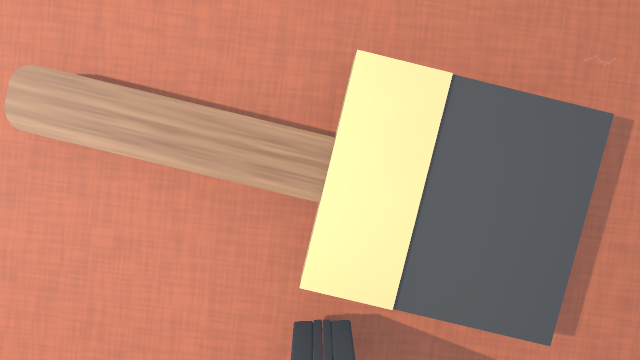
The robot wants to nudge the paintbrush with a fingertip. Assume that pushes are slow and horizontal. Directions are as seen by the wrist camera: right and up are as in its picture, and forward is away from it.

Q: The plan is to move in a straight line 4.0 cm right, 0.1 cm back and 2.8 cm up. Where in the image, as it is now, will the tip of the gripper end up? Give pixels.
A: (461, 256)

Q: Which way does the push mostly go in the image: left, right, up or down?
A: right

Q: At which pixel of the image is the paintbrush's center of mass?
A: (362, 178)

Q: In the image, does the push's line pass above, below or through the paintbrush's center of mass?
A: Below it

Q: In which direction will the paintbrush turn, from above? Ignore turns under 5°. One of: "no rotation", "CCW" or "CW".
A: CCW
